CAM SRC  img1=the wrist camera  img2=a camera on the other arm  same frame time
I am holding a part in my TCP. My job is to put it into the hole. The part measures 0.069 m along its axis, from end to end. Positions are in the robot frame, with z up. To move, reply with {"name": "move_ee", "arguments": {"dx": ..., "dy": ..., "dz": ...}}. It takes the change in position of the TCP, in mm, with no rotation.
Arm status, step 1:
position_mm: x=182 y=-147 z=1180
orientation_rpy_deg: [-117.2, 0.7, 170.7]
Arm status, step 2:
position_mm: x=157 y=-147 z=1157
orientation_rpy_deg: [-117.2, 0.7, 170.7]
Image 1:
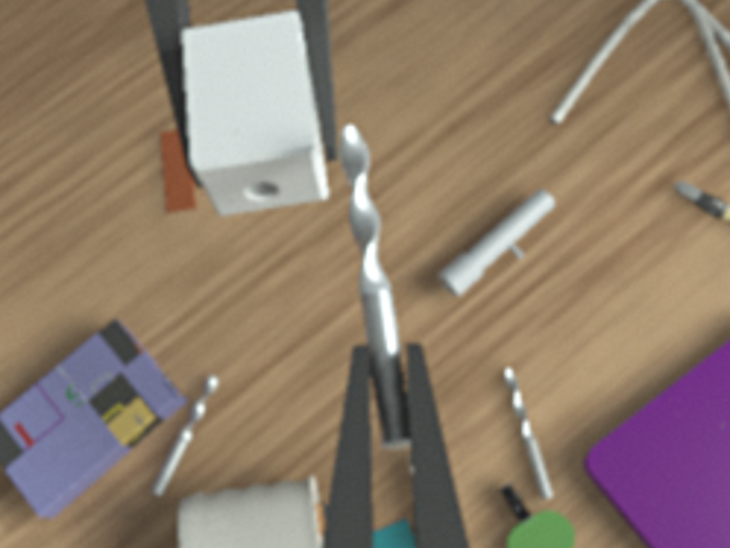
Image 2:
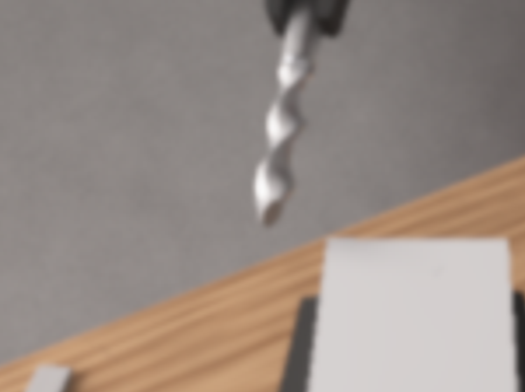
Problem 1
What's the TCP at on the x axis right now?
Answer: 157 mm
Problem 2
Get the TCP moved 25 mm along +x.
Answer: {"name": "move_ee", "arguments": {"dx": 25, "dy": 0, "dz": 0}}
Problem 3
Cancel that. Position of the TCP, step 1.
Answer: x=182 y=-147 z=1180
